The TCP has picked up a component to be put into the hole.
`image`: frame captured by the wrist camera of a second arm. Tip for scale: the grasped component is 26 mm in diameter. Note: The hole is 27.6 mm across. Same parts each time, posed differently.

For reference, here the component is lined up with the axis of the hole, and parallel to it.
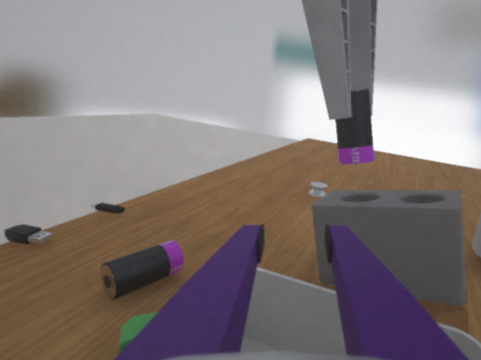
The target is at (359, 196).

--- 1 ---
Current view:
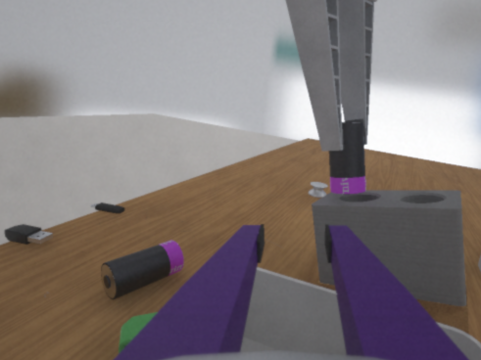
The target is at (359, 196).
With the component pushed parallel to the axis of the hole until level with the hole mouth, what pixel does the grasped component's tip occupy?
(348, 198)

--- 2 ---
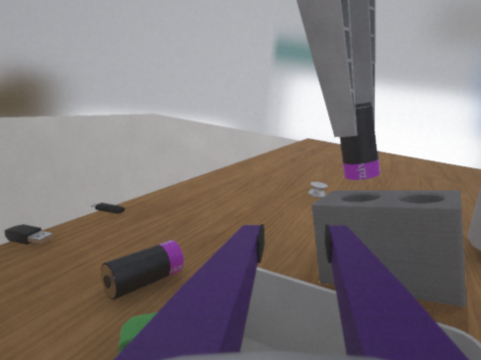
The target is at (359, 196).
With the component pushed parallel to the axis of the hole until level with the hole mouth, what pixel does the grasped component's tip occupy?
(364, 195)

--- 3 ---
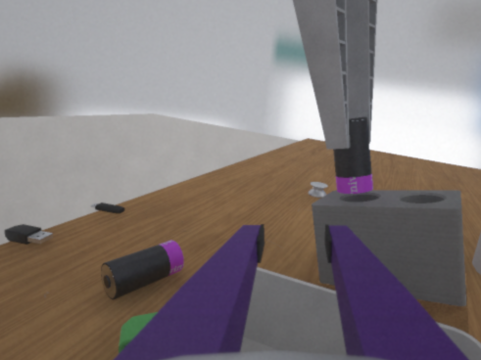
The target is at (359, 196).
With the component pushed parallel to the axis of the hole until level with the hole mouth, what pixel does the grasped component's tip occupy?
(355, 198)

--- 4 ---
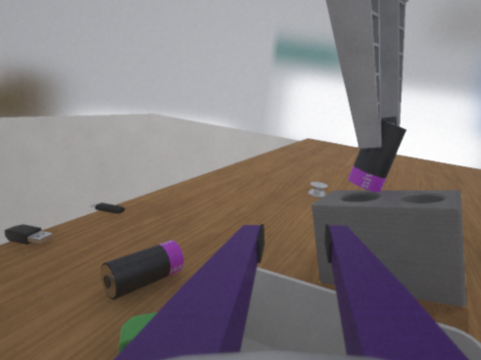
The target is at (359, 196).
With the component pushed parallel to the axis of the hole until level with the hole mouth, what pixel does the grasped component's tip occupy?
(364, 194)

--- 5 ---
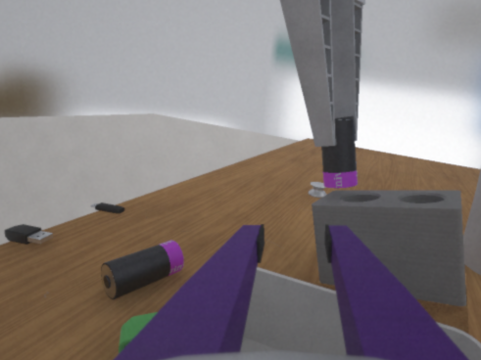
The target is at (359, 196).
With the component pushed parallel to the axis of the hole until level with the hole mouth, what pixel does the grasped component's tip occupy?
(341, 195)

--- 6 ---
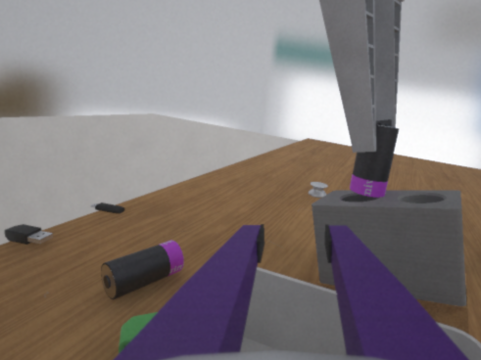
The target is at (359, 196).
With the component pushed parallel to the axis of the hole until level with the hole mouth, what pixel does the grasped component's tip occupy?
(367, 196)

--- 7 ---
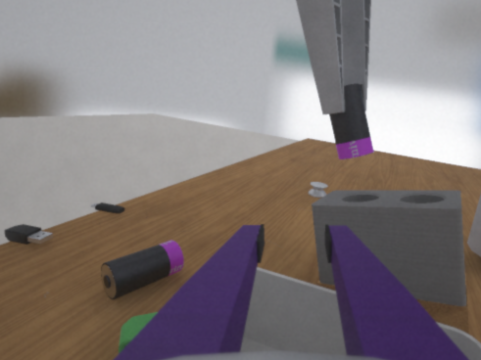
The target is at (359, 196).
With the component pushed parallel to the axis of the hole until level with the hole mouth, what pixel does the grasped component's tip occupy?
(360, 196)
